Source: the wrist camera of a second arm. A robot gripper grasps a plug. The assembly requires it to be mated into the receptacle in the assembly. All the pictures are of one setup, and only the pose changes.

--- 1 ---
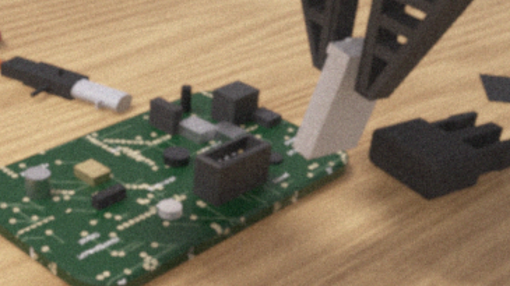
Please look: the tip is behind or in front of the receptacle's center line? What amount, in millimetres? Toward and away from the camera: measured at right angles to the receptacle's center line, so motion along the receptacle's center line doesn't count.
in front, 16.3 mm

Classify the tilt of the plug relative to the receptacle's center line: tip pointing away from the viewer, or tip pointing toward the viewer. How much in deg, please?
away, 2°

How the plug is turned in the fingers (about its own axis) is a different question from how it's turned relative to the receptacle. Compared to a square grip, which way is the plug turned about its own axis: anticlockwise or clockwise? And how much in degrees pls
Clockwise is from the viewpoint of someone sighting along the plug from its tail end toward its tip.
anticlockwise, 10°

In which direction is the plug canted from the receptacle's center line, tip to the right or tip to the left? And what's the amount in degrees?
left, 12°

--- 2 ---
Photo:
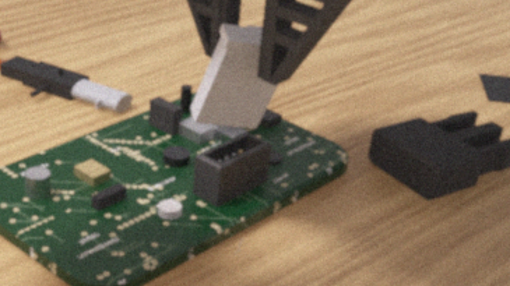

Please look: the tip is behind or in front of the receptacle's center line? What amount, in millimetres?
in front, 0.8 mm

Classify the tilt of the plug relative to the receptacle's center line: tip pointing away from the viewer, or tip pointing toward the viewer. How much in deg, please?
away, 14°

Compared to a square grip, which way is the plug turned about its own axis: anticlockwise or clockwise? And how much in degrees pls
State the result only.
clockwise, 31°

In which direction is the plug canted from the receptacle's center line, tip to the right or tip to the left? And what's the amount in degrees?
left, 16°
